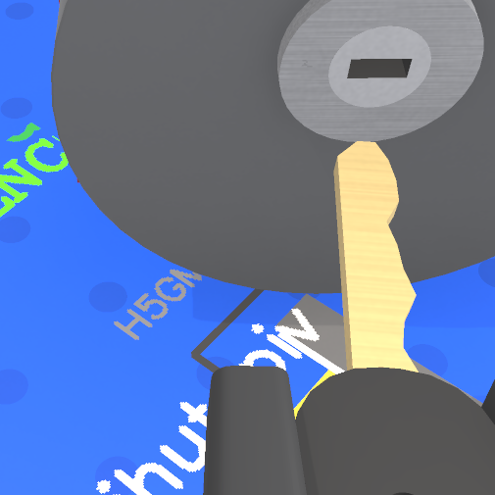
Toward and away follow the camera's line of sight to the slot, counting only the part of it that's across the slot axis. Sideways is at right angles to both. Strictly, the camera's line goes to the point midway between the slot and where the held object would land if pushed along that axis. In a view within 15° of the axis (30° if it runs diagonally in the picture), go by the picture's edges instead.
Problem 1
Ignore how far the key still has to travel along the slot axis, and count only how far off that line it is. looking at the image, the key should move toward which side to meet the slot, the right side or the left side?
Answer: the right side
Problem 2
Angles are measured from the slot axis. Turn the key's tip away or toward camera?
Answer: toward
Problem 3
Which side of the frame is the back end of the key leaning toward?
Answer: Left
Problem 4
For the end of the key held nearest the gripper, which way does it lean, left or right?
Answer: left
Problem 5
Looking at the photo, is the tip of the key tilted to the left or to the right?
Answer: To the right.
